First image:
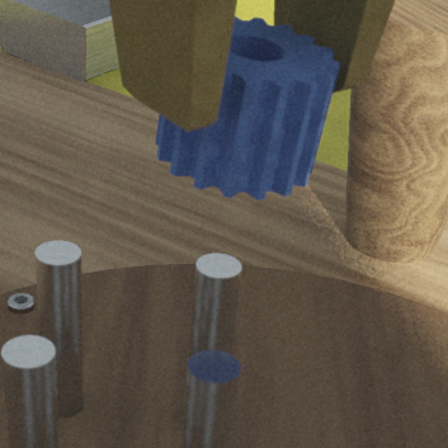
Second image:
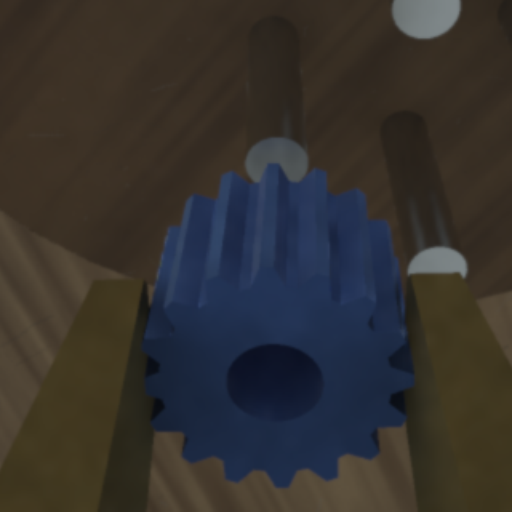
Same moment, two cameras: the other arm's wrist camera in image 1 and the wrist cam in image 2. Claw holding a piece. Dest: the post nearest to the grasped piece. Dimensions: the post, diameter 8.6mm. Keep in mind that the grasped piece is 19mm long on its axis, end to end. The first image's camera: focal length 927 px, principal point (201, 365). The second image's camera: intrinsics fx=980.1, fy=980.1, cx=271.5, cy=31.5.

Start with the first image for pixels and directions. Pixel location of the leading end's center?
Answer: (233, 157)
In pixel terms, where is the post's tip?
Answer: (218, 265)
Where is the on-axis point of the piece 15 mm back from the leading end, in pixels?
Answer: (250, 74)
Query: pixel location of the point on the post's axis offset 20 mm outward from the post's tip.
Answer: (228, 168)
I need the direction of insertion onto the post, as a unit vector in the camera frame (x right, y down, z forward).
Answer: [-0.07, 0.78, 0.63]
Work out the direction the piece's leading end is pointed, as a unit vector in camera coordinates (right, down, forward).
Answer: [-0.15, 0.75, 0.65]
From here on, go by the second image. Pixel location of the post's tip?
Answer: (276, 163)
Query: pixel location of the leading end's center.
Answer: (279, 265)
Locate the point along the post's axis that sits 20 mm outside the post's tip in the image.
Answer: (279, 259)
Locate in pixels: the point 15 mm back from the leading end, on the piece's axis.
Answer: (276, 353)
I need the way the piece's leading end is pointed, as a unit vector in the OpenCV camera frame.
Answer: [0.03, -0.37, 0.93]
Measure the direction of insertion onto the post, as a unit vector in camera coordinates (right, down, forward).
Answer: [-0.01, -0.45, 0.89]
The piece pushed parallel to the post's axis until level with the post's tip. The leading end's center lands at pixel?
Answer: (277, 156)
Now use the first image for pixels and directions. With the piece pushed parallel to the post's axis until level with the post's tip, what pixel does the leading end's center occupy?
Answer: (222, 268)
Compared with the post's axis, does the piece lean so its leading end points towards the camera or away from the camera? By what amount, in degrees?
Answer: away, 1.8 degrees
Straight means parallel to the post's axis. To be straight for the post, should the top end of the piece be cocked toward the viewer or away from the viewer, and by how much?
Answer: Away from the viewer, 1.8°
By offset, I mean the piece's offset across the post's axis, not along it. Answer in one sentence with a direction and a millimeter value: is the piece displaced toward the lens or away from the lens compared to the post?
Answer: It is displaced 0.9 mm toward the lens.
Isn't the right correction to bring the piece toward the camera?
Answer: No
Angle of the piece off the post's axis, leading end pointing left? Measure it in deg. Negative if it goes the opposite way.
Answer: 4.9
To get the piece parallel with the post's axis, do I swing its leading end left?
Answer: no
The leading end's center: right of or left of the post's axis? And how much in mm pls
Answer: right, 0.8 mm
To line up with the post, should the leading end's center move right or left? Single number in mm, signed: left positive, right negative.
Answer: 0.8
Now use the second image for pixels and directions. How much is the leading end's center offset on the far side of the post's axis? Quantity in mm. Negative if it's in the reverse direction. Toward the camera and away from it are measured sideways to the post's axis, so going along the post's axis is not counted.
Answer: -1.2
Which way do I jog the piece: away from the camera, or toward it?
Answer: away
